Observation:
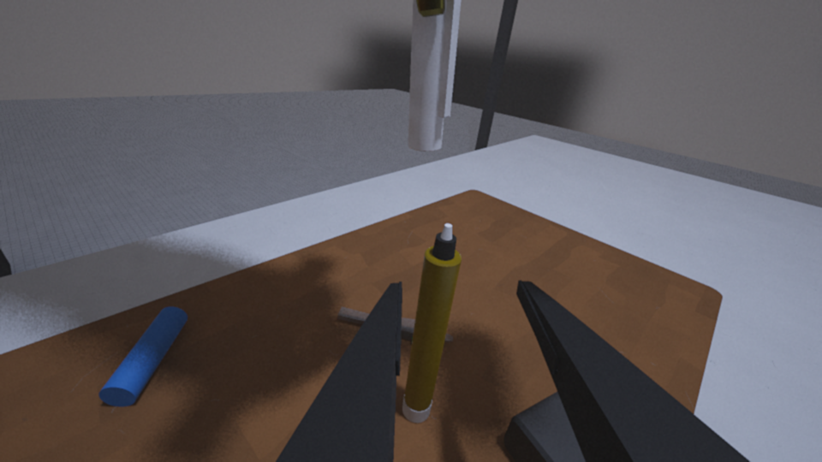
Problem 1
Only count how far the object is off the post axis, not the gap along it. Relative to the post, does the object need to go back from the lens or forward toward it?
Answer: Forward toward the lens, 11.7 mm.

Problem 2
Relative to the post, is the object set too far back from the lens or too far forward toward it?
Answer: Too far back from the lens, 11.7 mm.

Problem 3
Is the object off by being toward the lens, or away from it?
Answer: Away from the lens, 11.7 mm.

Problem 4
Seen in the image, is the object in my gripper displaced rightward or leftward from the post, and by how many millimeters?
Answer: Leftward, 12.5 mm

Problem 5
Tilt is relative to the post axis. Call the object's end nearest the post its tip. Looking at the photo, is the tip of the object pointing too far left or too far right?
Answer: It's pointing too far right.

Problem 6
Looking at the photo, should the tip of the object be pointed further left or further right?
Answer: It should be pointed further left.
